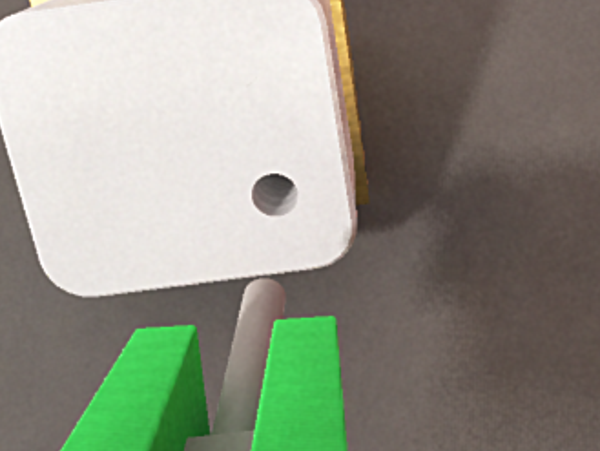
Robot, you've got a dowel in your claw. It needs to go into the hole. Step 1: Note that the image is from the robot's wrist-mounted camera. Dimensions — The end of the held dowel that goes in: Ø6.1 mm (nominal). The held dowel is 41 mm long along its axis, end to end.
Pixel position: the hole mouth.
(274,195)
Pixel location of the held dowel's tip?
(264,296)
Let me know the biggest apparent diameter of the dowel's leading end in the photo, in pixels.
42
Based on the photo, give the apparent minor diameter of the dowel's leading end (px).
36
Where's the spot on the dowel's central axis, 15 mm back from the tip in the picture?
(252,365)
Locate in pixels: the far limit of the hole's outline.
(270,216)
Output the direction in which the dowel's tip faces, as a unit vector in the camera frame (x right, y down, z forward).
[0.00, -0.28, 0.96]
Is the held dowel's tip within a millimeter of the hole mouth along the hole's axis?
No
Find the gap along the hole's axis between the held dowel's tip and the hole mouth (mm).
23
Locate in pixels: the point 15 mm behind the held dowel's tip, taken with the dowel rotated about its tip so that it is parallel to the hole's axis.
(252,365)
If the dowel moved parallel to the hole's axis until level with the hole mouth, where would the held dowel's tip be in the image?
(278,222)
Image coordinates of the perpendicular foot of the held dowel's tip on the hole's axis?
(260,264)
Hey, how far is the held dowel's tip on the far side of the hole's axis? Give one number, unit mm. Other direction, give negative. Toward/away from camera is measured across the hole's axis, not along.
+5
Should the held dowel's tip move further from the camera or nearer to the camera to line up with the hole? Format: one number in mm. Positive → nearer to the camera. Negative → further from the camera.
+5
